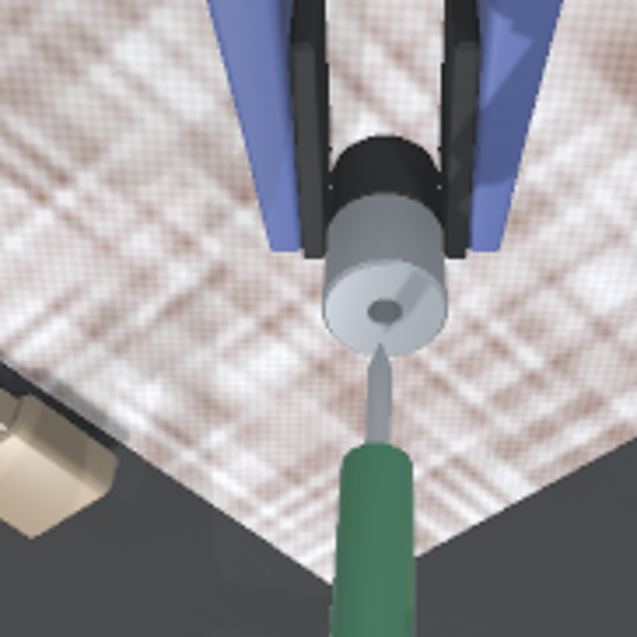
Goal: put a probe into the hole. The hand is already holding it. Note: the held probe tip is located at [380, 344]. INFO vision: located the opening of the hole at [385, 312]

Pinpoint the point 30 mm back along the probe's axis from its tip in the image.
[373, 594]

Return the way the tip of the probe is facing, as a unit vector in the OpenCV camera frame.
[0.02, -0.60, 0.80]

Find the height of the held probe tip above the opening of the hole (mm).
1.1 mm

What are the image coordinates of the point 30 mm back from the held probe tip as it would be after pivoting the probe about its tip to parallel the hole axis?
[379, 600]

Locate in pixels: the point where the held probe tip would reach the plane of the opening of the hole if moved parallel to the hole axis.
[380, 337]

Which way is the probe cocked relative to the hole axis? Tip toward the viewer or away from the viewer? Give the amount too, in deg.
Away, 1°

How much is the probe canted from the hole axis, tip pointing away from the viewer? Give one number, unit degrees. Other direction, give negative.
1

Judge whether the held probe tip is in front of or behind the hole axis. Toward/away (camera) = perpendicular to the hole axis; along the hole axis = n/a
Behind

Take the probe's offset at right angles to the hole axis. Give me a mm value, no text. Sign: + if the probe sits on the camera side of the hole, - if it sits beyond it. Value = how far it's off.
-3.3
